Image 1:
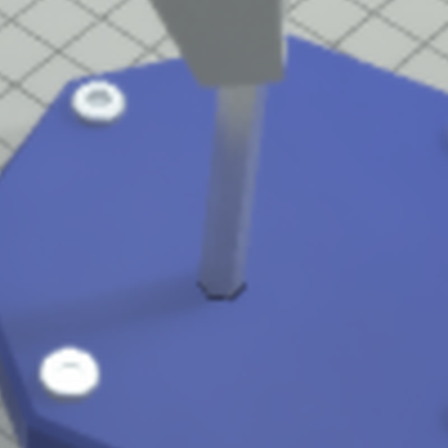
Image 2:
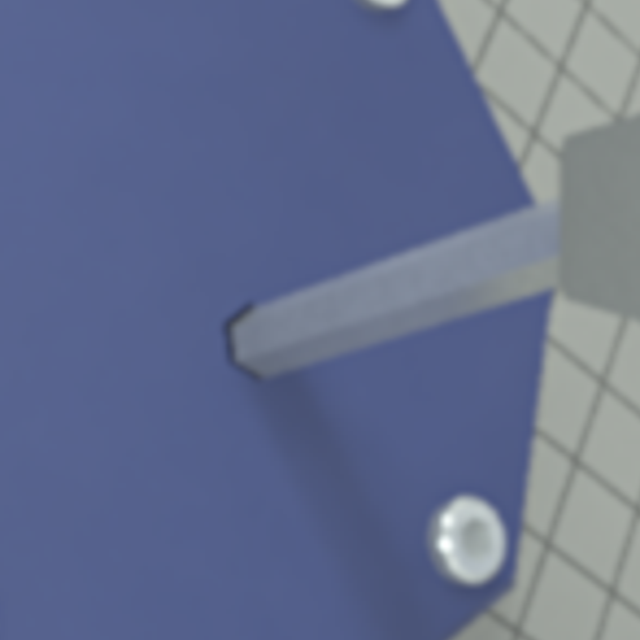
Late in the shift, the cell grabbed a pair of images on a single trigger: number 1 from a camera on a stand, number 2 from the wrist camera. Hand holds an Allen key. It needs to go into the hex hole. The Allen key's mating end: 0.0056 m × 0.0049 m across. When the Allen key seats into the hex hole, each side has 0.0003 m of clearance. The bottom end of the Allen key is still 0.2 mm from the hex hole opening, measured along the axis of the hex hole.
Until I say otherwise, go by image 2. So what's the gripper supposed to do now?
It's lined up and straight, so push it straight in.
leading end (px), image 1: (220, 283)
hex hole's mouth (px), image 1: (222, 284)
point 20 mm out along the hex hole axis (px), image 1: (234, 177)
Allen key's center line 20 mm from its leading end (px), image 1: (232, 176)
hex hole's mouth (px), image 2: (255, 341)
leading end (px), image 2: (257, 343)
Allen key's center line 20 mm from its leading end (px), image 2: (413, 290)
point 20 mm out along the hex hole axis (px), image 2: (410, 288)
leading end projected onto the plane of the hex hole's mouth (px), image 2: (256, 344)
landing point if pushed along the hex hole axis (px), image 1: (220, 284)
